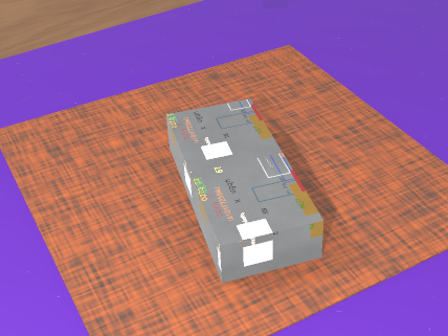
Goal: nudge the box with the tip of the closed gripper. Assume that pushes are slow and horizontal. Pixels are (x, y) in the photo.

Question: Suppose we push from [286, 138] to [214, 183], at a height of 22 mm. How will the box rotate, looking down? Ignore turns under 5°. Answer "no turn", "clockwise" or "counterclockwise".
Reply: counterclockwise
